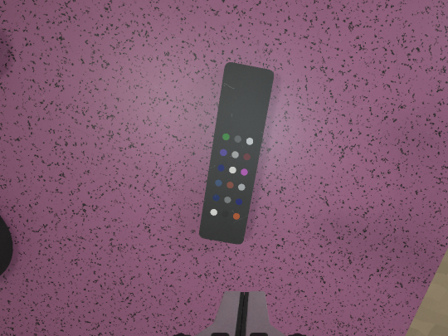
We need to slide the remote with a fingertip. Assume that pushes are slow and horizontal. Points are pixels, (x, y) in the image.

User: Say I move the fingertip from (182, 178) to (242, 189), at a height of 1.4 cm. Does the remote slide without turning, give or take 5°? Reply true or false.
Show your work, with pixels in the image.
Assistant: In the image, it goes mostly right.
The center of mass is at (235, 157).
The push's line passes below the center of mass.
Pushing right, below the center of mass, turns it counterclockwise.
Answer: false
